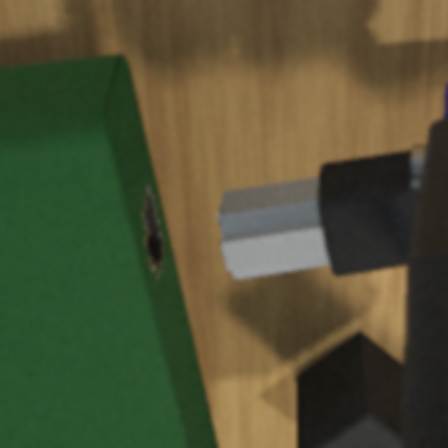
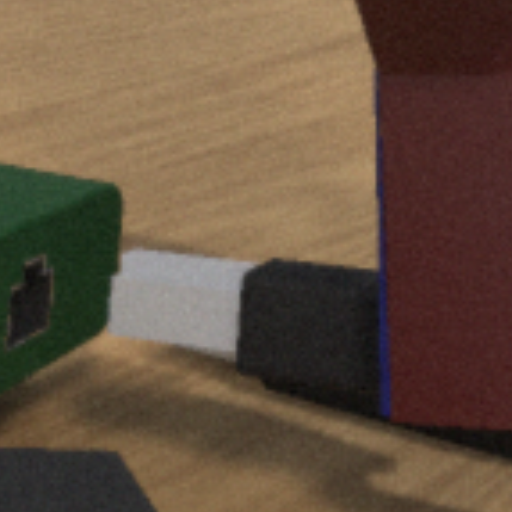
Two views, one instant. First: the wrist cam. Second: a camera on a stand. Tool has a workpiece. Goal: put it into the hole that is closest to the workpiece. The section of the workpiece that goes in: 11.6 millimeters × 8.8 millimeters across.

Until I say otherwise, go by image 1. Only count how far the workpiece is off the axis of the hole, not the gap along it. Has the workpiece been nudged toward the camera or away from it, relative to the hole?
Toward it
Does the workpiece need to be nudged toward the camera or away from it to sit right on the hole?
Away from it
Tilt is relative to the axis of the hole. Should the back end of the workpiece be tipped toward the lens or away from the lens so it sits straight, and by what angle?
Away from the lens, 5°
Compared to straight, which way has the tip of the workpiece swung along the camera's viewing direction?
Away from the camera
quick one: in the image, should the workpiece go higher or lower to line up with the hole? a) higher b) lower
a
